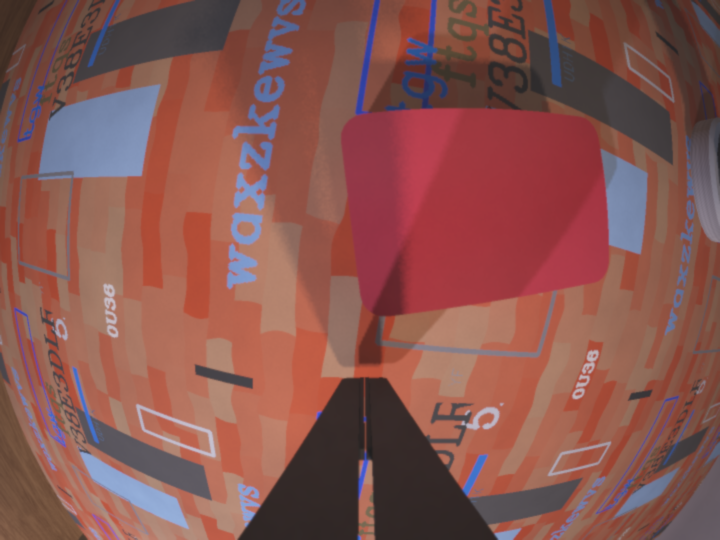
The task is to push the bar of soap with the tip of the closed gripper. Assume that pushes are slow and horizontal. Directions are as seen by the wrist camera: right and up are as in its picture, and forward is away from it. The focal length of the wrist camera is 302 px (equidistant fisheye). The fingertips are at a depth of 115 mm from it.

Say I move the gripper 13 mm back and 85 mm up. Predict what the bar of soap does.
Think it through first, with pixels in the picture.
The push goes from [364, 382] to [363, 156].
In the picture, it goes mostly up.
The center of mass is at [486, 204]. Projected to the push's height, it's at [477, 205].
The push's line passes left of the center of mass.
Pushing up, left of the center of mass, turns it clockwise.
Answer: It slides, and turns clockwise by about 45° (seen from above).

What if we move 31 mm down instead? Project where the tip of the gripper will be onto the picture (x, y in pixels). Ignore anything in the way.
[364, 446]
